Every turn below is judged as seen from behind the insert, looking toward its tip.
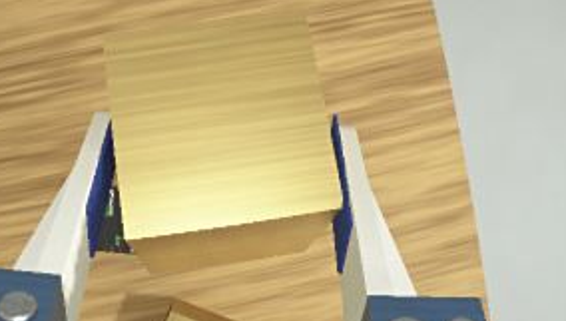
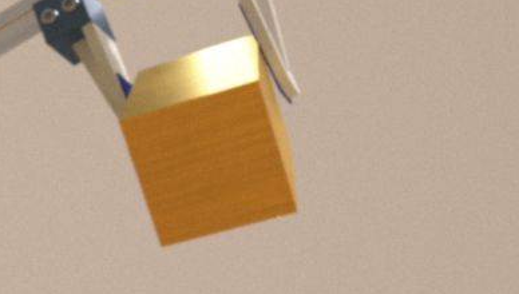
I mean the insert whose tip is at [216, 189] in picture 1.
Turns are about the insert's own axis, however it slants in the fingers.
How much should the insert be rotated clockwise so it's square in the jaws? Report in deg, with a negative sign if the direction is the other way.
12
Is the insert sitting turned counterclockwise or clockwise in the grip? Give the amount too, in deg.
12 deg counterclockwise
